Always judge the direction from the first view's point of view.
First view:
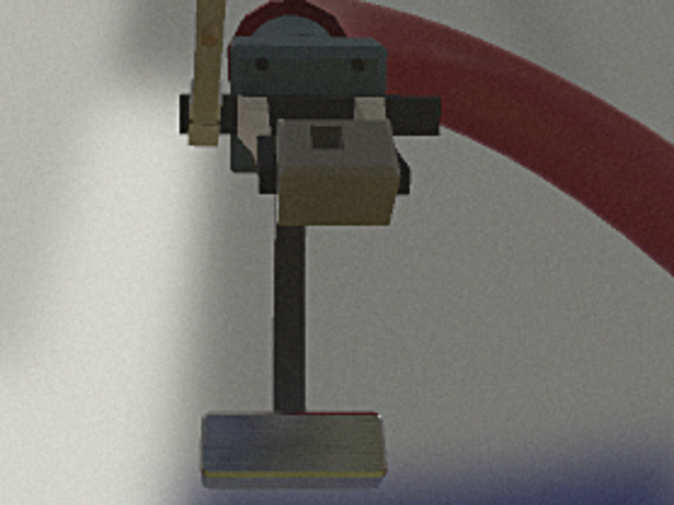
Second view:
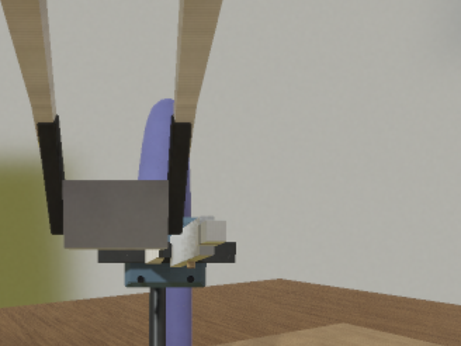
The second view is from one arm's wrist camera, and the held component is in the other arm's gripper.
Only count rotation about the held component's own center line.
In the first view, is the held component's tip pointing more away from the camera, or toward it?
away
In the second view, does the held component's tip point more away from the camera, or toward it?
toward
